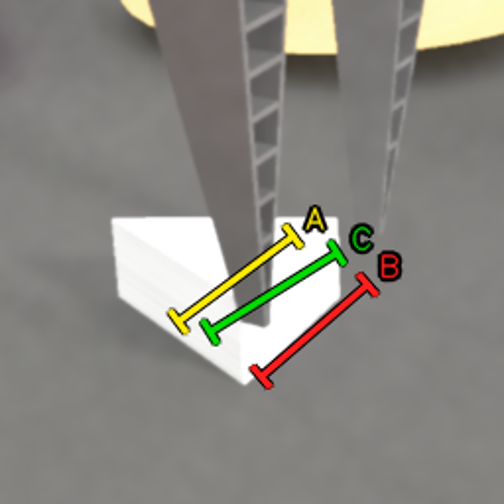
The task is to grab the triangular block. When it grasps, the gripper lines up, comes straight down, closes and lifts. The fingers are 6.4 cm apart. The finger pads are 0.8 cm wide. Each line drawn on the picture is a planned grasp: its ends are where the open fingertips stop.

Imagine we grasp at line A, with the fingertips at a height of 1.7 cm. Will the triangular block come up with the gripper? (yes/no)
yes
